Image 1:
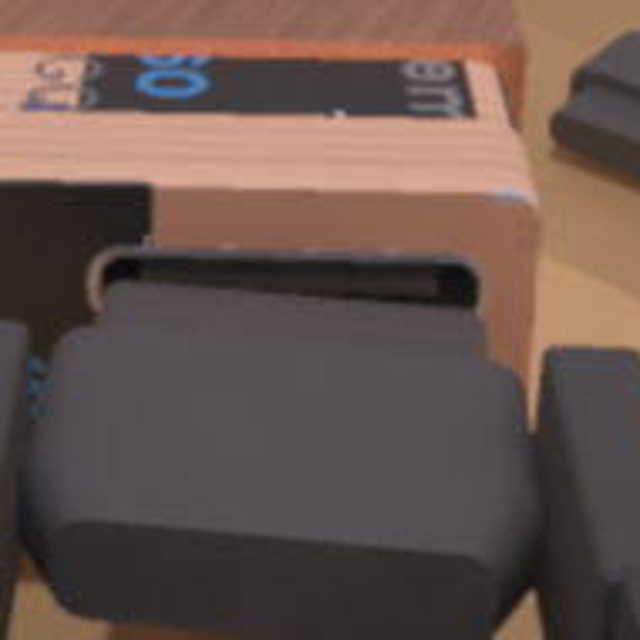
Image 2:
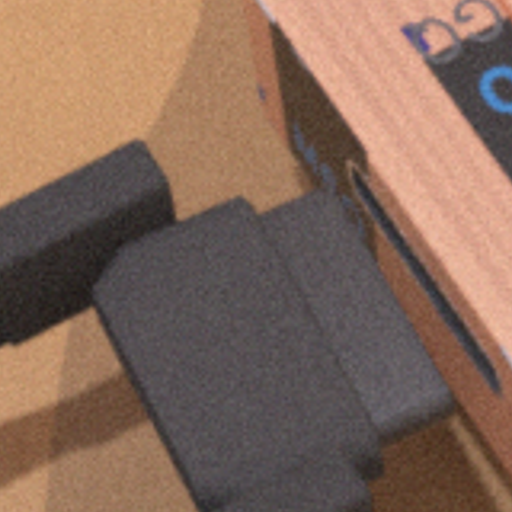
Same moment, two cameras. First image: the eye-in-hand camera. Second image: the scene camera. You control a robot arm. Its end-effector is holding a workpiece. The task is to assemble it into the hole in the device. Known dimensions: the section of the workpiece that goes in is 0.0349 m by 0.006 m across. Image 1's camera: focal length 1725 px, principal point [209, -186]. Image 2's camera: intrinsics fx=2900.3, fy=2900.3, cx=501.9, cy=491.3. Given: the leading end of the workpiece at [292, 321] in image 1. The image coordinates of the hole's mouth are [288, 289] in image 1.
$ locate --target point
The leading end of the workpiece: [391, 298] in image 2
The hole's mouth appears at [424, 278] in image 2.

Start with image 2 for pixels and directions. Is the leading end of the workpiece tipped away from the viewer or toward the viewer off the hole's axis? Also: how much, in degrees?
Toward, 1°
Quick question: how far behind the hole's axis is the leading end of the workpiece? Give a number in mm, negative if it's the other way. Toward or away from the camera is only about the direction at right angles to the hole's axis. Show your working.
Image 2: leading end at [391, 298], hole at [424, 278]
Image 1: leading end at [292, 321], hole at [288, 289]
Let g be the gap along the axis, d the offset away from image 2's camera, and s the offset downward in image 2
s ≈ 0.3 mm
In image 2 it looks 4.7 mm out along the axis: 0.97 g + 0.23 d = 4.7
In image 1 it looks 2.9 mm out along the axis: 0.57 g + 0.7 d + 0.42 s = 2.9
Solving: g = 4.8 mm, d = 0.0 mm
So: 0.0
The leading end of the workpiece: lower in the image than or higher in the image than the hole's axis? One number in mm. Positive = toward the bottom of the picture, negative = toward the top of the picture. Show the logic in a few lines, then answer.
Leading end at [391, 298], hole at [424, 278]
Gap along the axis ≈ 4.8 mm
Pushed straight in, it lands at [425, 280]
Its miss has a component of 2.2 px toward the bottom of the picture
Scale that way ≈ 8.18 px/mm
Offset = 2.2 / 8.18 = 0.3 mm
So: +0.3
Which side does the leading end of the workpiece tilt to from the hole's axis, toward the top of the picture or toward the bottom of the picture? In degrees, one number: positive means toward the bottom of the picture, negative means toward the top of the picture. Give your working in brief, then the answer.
Leading end at [391, 298]
30 mm back along its center line: [167, 397]
If it were straight, that would be at [175, 412]
The difference has a component of 16.9 px toward the top of the picture
At about 8.36 px/mm, that's 16.9 / 8.36 = 2.0 mm
Its back end leans asin(2.0 / 30) = 4° that way, so its leading end points toward the bottom of the picture
So: +4
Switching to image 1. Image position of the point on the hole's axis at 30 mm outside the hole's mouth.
[296, 520]
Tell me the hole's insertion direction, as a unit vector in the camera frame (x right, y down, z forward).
[0.02, -0.33, 0.94]
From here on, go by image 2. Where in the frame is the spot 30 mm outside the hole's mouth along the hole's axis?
[209, 391]
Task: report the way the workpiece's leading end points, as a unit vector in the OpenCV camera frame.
[0.89, -0.41, 0.20]
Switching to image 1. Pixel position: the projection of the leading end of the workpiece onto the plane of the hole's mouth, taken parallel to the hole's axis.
[291, 290]
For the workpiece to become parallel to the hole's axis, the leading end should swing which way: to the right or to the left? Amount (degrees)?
Left, 4°
